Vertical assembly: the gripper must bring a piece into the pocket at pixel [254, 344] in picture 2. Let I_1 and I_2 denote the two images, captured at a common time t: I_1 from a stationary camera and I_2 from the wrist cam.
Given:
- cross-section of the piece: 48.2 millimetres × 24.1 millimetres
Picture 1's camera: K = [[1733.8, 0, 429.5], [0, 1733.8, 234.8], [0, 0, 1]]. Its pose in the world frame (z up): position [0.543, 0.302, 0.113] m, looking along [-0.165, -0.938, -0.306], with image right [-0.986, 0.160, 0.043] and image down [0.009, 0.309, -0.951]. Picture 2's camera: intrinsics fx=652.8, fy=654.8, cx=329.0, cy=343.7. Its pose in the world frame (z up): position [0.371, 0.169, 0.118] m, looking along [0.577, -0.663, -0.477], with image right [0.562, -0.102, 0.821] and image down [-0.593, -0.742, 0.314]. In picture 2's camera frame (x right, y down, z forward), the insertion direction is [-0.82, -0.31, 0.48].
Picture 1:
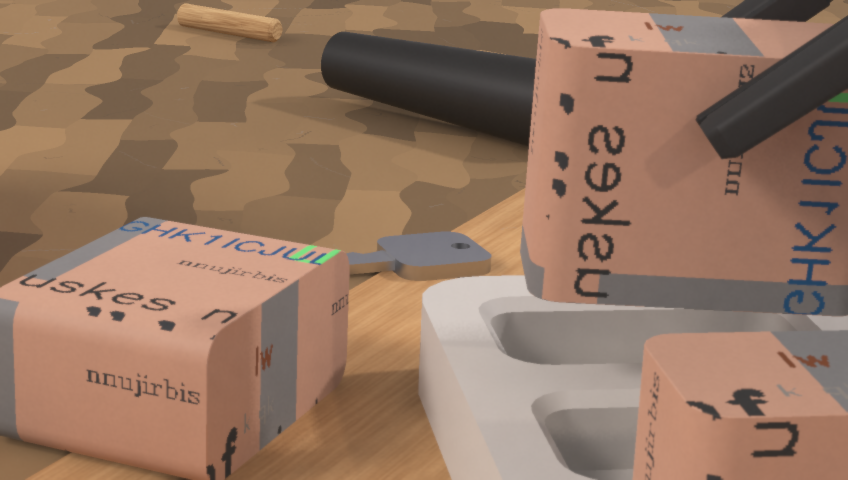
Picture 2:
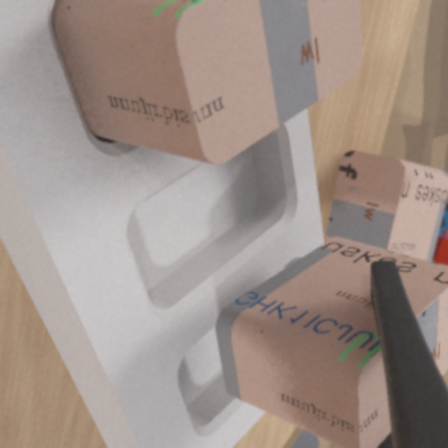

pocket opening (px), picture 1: (654, 326)
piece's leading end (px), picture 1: (684, 279)
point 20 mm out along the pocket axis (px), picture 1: (664, 206)
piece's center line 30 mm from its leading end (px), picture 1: (708, 83)
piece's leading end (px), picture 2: (287, 312)
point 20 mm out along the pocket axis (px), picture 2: (314, 368)
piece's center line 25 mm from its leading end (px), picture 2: (373, 342)
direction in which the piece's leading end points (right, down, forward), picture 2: [-0.81, -0.30, 0.51]
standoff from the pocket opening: 13.5 mm
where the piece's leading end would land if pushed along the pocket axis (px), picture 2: (246, 297)
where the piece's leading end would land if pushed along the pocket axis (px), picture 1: (676, 363)
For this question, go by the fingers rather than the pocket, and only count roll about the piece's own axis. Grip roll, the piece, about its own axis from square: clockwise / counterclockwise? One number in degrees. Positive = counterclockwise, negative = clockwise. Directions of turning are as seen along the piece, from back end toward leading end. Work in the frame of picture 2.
0
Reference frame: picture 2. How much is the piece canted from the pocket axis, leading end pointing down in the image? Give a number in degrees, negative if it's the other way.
1
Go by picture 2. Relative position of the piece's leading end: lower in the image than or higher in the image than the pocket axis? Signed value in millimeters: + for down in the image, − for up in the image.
-10.8
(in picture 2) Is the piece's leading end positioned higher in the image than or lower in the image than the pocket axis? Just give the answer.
higher
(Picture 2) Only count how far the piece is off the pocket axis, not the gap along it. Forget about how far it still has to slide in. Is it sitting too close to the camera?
Yes
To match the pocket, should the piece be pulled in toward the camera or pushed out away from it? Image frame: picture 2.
Pushed out
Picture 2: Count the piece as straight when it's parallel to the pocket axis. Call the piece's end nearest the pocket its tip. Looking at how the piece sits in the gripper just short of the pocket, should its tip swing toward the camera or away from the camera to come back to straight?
Its tip should swing 2° toward the camera.
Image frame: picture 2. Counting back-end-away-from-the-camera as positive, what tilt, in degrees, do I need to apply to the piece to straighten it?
2 degrees
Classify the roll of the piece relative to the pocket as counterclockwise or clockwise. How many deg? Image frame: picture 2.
clockwise, 8°
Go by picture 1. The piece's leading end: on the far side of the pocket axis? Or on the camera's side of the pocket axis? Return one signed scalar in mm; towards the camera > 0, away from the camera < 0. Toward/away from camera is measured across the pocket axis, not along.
15.0
